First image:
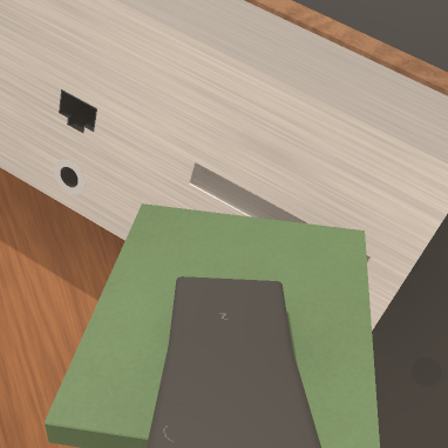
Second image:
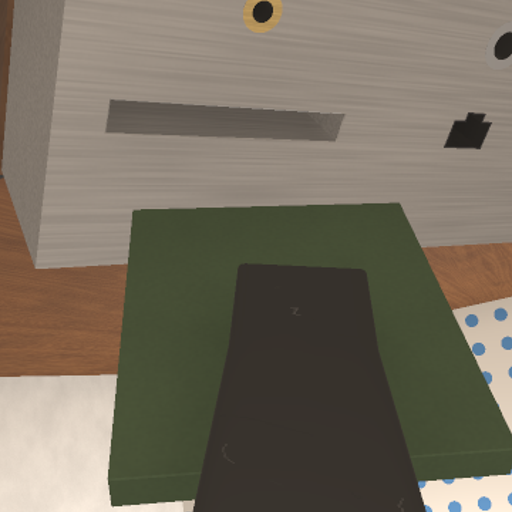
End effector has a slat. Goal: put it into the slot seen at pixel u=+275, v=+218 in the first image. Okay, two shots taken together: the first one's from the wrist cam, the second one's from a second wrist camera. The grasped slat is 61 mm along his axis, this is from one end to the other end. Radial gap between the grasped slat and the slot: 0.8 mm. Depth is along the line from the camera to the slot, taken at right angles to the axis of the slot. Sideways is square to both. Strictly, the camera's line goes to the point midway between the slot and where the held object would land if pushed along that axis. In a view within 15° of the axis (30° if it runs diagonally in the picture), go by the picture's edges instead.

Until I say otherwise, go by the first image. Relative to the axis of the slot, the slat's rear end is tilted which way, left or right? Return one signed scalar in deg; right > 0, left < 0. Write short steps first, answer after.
Leading end at (251, 225)
10 mm back along its center line: (246, 252)
If it were straight, that would be at (231, 246)
The difference has a component of 14.6 px right
At about 4.62 px/mm, that's 14.6 / 4.62 = 3.2 mm
Its rear end leans asin(3.2 / 10) = 19° that way, so its leading end points left
Final answer: 19
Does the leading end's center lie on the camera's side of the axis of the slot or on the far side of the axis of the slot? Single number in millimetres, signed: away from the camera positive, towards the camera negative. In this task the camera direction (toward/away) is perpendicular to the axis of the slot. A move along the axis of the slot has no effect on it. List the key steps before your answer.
The first image: leading end at (251, 225), slot at (275, 218)
The second image: leading end at (269, 217), slot at (235, 123)
Let g be the gap along the axis, d the offset away from the first image's camera, and s the offset to the right in the first image
s ≈ -3.3 mm
In the first image it looks 4.9 mm out along the axis: 0.58 g + 0.81 d + 0.01 s = 4.9
In the second image it looks 17.6 mm out along the axis: 0.59 g - 0.33 d - 0.74 s = 17.6
Solving: g = 20.8 mm, d = -8.8 mm
Final answer: -8.8
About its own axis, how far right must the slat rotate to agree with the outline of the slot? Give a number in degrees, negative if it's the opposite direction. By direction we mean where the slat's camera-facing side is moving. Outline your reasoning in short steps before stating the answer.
Across its leading end, its midline runs from (142, 212) to (362, 239)
Matched to the slot, that would run from (144, 192) to (355, 258)
So it's rolled about 13° left
Final answer: 13
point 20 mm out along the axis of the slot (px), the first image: (243, 255)
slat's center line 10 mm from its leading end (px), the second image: (274, 246)
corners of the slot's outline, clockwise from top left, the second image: (111, 100), (345, 114), (336, 141), (106, 133)
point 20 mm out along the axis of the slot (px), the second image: (277, 172)
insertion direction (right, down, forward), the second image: [-0.45, -0.57, 0.69]
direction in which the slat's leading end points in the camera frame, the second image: [-0.14, -0.55, 0.82]
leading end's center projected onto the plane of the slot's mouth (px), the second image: (227, 163)
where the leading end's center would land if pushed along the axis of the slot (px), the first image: (285, 189)
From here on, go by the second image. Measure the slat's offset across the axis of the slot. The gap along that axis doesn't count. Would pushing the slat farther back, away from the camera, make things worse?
Yes
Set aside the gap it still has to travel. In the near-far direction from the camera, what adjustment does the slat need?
Move it nearer the camera.
